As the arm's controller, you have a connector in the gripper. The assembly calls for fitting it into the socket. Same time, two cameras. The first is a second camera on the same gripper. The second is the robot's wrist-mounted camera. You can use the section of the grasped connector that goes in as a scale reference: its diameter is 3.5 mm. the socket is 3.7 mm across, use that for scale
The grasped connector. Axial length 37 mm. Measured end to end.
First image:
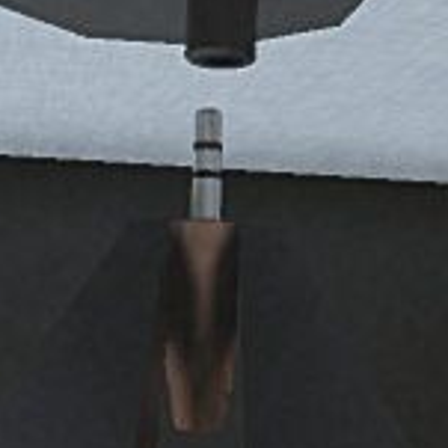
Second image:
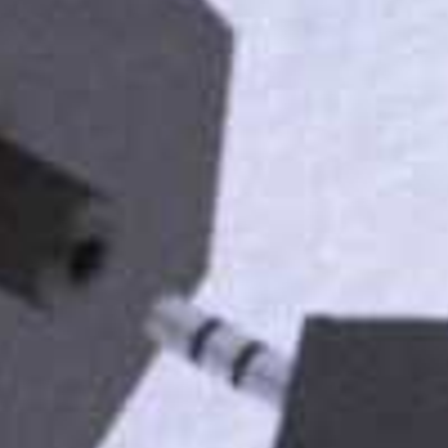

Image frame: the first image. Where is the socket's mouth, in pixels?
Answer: [220, 61]

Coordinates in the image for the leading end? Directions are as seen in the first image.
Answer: [208, 110]

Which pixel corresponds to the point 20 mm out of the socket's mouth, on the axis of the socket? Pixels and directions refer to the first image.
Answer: [215, 220]

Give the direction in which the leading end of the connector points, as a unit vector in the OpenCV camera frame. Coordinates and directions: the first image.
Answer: [0.02, -0.97, 0.25]

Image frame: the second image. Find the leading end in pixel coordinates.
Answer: [158, 314]

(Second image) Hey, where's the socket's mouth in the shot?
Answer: [85, 259]

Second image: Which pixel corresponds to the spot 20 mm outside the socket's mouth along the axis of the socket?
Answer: [317, 390]

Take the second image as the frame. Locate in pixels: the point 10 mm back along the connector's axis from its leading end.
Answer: [274, 379]

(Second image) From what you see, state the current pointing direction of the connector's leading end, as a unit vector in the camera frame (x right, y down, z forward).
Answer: [-0.81, -0.45, 0.39]

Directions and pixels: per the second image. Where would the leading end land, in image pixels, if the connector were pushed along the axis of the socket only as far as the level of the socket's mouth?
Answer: [86, 273]

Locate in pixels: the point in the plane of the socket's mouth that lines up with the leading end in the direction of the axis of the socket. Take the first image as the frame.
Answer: [210, 60]

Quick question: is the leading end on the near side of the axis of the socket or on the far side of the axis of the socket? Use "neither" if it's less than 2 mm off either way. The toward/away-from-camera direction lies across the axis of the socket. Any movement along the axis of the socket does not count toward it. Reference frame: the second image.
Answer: neither

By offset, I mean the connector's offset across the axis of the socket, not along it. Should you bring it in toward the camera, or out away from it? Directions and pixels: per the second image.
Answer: In toward the camera

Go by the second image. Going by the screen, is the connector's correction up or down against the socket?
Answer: The correction is up on the screen.

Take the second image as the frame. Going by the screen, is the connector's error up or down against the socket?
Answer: The error is down on the screen.

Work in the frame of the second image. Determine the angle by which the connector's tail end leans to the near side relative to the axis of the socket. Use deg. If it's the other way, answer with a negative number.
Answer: 0
